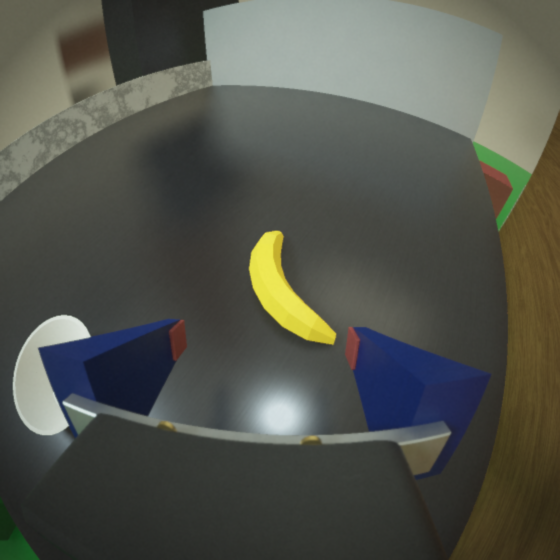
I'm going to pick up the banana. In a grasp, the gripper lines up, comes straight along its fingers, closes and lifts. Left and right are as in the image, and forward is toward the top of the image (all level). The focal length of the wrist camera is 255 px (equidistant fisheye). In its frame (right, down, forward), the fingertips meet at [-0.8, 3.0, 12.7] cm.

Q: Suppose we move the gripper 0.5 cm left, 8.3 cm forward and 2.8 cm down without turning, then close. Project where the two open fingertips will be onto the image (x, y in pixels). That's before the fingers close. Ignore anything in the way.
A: [211, 256] and [317, 258]

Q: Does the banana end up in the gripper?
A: No

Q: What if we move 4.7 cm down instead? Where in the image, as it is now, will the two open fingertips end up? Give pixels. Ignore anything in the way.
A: [207, 363] and [330, 368]

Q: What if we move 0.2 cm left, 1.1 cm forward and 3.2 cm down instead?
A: [200, 339] and [330, 345]
